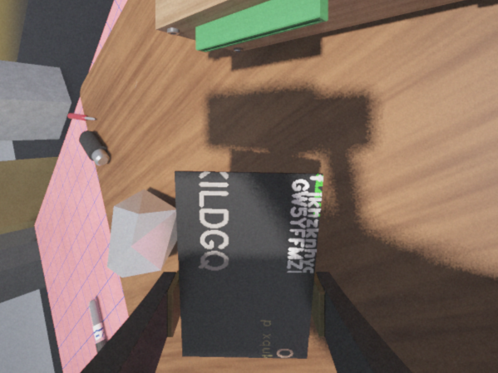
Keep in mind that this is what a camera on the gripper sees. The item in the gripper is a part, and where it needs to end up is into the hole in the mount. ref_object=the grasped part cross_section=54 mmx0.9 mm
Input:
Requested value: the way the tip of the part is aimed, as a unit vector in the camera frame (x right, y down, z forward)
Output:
[0.02, -0.97, -0.23]

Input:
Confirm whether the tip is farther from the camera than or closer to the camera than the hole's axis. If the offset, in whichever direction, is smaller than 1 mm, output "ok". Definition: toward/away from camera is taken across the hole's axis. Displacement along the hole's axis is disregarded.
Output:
closer

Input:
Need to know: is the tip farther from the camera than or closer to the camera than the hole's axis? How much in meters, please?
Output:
closer, 0.0022 m

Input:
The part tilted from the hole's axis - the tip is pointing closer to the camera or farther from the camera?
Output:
closer

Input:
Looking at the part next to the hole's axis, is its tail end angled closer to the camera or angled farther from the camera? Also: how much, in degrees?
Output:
farther, 13 degrees

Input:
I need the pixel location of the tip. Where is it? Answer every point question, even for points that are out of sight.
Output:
x=248, y=172

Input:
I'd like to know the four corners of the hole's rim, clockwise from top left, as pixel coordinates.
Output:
x=201, y=50, x=316, y=19, x=320, y=21, x=205, y=51

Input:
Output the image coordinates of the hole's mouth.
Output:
x=251, y=38

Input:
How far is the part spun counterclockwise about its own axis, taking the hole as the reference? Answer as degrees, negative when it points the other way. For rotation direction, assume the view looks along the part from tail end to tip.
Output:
-42

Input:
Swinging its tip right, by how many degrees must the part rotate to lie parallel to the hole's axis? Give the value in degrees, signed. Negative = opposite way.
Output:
-1

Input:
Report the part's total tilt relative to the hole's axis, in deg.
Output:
13 degrees
